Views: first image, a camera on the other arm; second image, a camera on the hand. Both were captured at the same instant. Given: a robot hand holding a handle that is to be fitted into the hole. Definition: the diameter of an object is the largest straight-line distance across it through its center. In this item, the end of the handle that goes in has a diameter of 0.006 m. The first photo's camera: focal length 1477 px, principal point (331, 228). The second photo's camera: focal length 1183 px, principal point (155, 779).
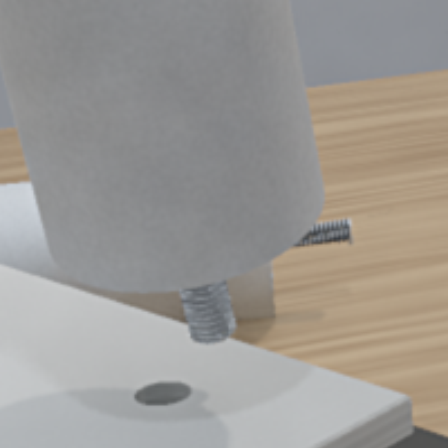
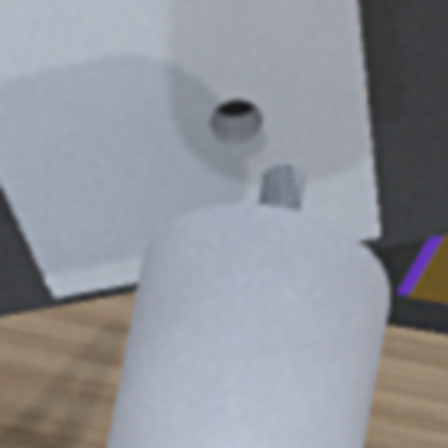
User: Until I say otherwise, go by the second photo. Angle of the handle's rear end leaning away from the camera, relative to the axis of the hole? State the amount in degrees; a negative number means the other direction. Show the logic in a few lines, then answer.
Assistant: If it were straight, the handle would be seen about 44° from end-on
It's seen about 52° from end-on
Its rear end leans 52 - 44 = 8° farther from the camera, so its leading end points closer to the camera
Final answer: 8
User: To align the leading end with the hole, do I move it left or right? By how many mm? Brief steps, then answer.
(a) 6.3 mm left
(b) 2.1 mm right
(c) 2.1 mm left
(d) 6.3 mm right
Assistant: Leading end at (285, 176), hole at (236, 122)
Gap along the axis ≈ 7.2 mm
Pushed straight in, it lands at (283, 136)
Its miss has a component of 46.6 px right
Scale that way ≈ 7.39 px/mm
Offset = 46.6 / 7.39 = 6.3 mm
Final answer: a
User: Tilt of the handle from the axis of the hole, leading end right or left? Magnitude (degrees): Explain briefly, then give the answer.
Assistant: Leading end at (285, 176)
30 mm back along its center line: (248, 376)
If it were straight, that would be at (294, 359)
The difference has a component of 46.5 px left
At about 7.83 px/mm, that's 46.5 / 7.83 = 5.9 mm
Its rear end leans asin(5.9 / 30) = 11° that way, so its leading end points right
Final answer: right, 11°
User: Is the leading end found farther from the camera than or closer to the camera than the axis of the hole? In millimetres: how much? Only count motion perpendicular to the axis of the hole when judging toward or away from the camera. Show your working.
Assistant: The second photo: leading end at (285, 176), hole at (236, 122)
The first photo: leading end at (213, 331), hole at (163, 393)
Let g be the gap along the axis, d the offset away from the second photo's camera, and s the offset to the right in the second photo
s ≈ 6.3 mm
In the second photo it looks 6.9 mm out along the axis: 0.66 g + 0.75 d - 0.02 s = 6.9
In the first photo it looks 6.8 mm out along the axis: 0.91 g - 0.35 d + 0.21 s = 6.8
Solving: g = 7.2 mm, d = 3.0 mm
Final answer: farther, 3.0 mm
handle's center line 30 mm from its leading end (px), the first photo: (164, 117)
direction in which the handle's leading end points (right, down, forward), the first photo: [0.14, 0.85, 0.52]
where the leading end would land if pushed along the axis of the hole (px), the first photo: (218, 384)
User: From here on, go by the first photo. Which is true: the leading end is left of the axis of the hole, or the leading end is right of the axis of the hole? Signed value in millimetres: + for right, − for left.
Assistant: 6.9
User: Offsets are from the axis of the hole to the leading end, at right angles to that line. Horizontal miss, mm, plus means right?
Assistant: 6.9 mm
